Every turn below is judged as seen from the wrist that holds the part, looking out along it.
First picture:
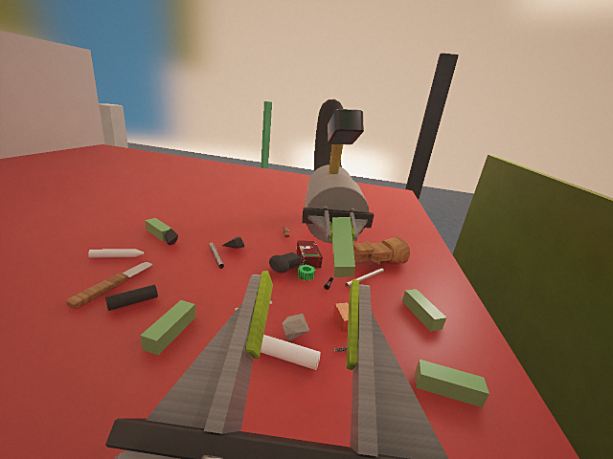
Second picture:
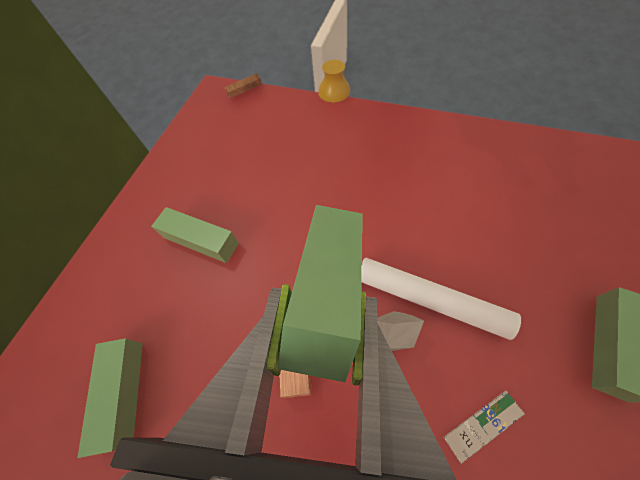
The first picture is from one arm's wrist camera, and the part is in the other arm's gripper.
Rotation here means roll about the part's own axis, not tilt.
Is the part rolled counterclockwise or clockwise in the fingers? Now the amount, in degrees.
clockwise, 8°

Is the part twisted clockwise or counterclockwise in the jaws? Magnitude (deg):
clockwise, 8°
